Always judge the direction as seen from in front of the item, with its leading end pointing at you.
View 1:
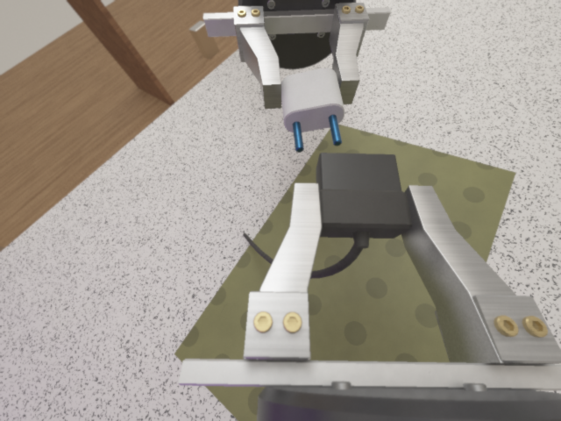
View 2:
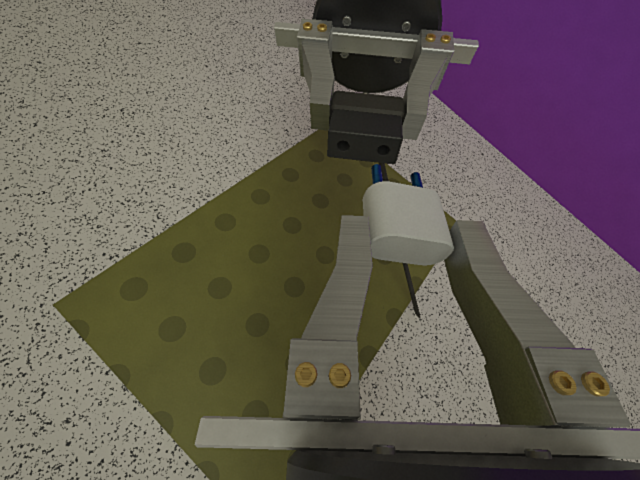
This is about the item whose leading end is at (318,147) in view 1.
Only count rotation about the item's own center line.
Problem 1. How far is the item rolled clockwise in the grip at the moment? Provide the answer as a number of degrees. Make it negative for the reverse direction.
-10
